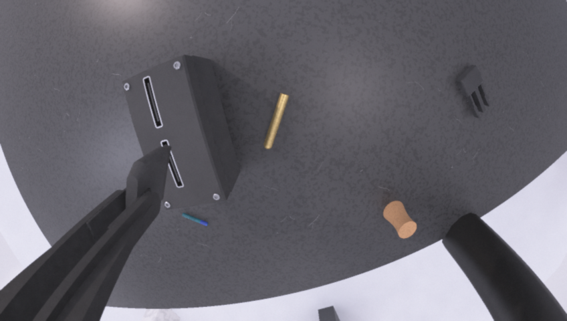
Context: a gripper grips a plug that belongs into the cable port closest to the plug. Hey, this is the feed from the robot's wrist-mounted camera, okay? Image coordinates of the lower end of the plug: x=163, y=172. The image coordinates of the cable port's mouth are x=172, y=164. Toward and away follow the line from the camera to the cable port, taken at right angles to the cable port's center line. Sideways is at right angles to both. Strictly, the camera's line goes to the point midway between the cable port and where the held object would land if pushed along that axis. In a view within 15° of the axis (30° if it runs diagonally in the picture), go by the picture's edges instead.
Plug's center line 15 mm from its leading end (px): x=153, y=182
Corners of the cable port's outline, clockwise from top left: x=161, y=142, x=166, y=140, x=183, y=185, x=177, y=186
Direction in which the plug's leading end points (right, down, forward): [-0.09, -0.30, 0.95]
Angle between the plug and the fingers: 6 deg
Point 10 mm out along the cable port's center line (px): x=165, y=169
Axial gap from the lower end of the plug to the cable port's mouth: 27.0 mm
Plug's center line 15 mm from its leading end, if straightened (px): x=151, y=183
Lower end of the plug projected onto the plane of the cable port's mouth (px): x=181, y=157

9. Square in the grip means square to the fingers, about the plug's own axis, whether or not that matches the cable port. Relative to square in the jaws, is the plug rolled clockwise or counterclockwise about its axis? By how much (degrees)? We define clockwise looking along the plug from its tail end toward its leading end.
19 deg clockwise

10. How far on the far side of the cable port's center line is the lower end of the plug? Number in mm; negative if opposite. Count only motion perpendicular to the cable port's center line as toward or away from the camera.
-10.2

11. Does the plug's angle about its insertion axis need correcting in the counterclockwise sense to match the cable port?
Yes.

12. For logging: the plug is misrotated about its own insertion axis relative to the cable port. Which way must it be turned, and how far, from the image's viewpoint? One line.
counterclockwise 31 degrees
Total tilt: 6 deg
